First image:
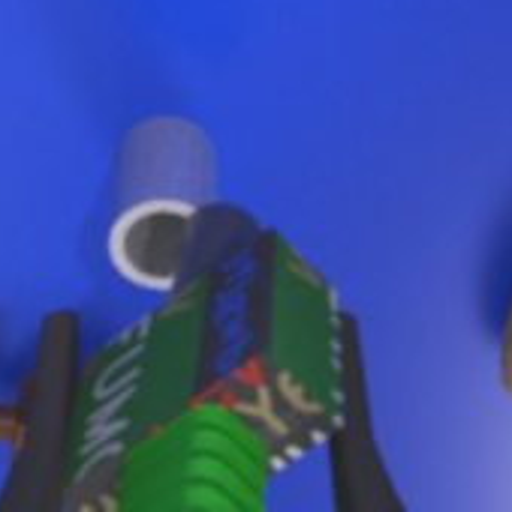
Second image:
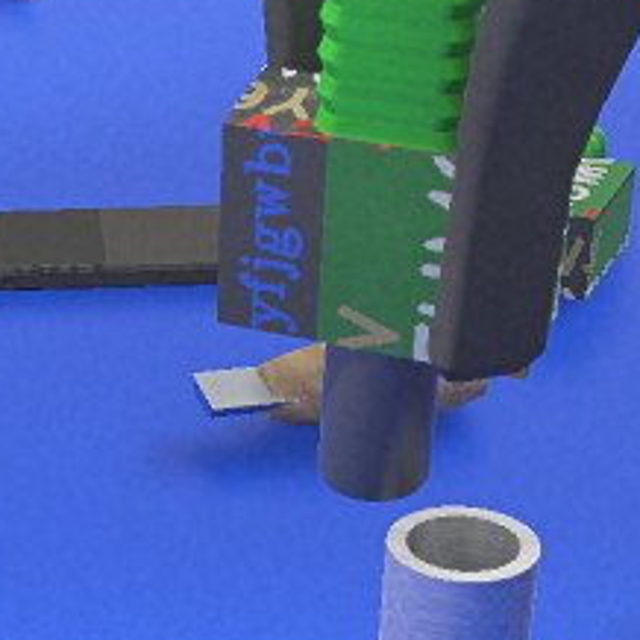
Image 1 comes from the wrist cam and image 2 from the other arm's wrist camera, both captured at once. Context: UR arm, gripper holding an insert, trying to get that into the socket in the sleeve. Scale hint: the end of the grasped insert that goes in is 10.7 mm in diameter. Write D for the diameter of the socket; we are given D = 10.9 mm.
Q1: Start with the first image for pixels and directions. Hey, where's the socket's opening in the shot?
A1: [163, 245]
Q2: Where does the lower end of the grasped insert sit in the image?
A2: [222, 236]
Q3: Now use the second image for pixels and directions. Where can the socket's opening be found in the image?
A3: [463, 543]
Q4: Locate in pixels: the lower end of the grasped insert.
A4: [373, 471]
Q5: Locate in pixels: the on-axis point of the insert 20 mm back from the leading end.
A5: [387, 292]
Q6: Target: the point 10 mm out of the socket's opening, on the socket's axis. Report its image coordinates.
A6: [472, 451]
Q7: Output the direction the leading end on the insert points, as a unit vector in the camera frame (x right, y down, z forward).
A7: [0.06, 0.77, 0.64]
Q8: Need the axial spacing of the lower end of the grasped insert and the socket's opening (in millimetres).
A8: 5 mm
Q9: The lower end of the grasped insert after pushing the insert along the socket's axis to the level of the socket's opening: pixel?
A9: [369, 520]
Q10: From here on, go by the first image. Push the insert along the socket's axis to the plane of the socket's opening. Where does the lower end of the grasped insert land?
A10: [221, 209]
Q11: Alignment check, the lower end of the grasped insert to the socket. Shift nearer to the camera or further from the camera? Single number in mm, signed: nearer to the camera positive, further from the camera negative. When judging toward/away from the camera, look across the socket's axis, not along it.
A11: -6
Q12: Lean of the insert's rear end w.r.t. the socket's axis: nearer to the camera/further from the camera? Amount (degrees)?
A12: Nearer, 4°
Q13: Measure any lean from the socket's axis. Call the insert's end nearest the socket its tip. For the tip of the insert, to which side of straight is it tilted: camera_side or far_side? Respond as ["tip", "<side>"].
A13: ["tip", "far_side"]
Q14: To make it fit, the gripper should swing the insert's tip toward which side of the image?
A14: Left
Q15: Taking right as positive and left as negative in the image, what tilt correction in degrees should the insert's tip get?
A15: -6°
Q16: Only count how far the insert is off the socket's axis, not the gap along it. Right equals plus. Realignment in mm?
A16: -8 mm
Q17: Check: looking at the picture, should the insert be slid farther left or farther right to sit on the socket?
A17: Farther left
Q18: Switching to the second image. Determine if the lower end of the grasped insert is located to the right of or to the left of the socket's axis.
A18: Left
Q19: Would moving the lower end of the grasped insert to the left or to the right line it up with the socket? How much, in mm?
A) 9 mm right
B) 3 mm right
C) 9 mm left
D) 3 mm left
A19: A
